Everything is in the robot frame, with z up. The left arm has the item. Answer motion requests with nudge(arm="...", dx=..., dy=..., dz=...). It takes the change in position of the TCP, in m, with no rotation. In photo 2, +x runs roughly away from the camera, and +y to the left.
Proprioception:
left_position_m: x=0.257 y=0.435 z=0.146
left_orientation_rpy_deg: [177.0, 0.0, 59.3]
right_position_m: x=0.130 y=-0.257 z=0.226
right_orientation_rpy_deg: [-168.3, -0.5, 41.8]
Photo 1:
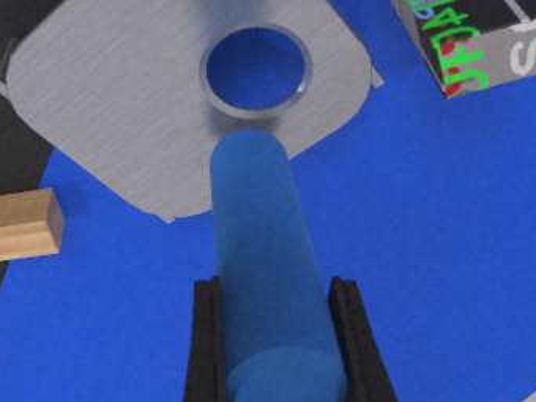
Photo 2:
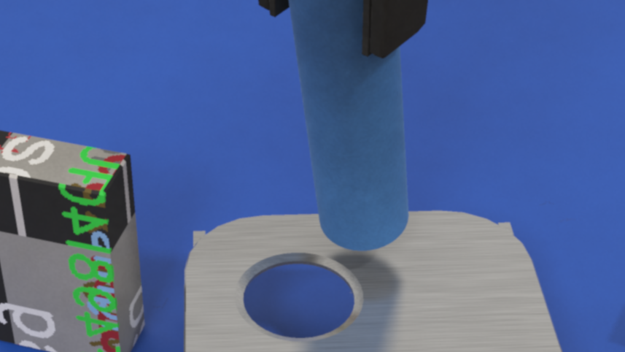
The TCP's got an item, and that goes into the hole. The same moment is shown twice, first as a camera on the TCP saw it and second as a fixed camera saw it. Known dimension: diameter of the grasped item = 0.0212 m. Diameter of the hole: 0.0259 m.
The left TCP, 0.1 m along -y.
nudge(arm="left", dx=0.000, dy=-0.100, dz=0.000)
